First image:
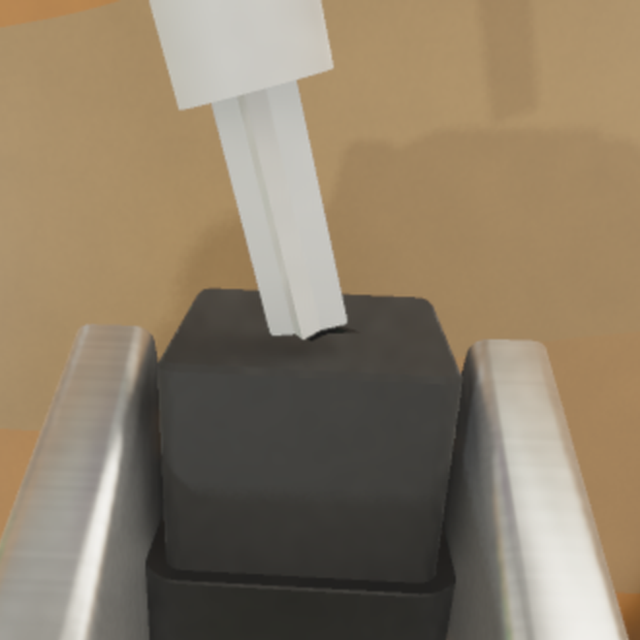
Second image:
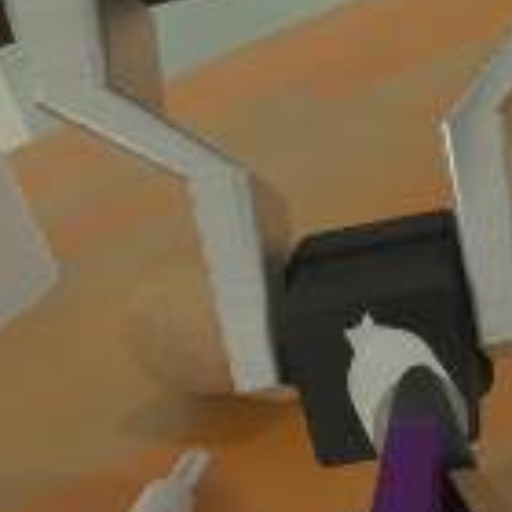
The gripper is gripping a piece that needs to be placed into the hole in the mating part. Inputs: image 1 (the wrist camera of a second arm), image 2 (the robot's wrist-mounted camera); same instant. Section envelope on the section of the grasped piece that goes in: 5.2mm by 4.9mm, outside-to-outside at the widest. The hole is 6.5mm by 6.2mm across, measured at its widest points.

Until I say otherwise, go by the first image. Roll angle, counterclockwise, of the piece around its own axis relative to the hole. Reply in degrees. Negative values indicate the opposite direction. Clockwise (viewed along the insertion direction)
-10

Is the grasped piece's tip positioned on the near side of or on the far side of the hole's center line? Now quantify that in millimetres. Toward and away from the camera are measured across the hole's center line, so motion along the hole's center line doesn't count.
near side, 6.2 mm

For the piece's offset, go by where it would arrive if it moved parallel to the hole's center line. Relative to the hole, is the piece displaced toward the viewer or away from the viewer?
Toward the viewer

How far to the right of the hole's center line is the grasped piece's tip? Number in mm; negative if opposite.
-0.1

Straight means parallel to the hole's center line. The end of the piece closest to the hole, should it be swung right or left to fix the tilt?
It should be swung left.

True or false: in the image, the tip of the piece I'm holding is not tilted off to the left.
True
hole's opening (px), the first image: [312, 325]
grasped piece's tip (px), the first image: [311, 325]
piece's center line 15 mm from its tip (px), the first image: [253, 76]
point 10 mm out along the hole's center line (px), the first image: [319, 181]
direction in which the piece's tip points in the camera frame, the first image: [0.23, 0.86, 0.45]
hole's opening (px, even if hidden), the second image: [380, 379]
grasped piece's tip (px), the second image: [367, 336]
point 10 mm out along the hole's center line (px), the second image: [374, 418]
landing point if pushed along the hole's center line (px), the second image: [368, 329]
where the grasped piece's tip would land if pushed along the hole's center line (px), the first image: [310, 352]

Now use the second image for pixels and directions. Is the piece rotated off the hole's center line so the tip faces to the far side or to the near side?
far side

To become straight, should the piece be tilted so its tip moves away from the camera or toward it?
It should be tilted so its tip moves toward the camera.

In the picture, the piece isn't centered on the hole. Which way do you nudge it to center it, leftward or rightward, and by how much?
Rightward, 2.4 mm

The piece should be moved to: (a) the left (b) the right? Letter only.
b

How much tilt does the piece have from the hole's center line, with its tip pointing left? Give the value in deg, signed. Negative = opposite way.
14

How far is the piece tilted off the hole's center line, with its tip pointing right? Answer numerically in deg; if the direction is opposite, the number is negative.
-14
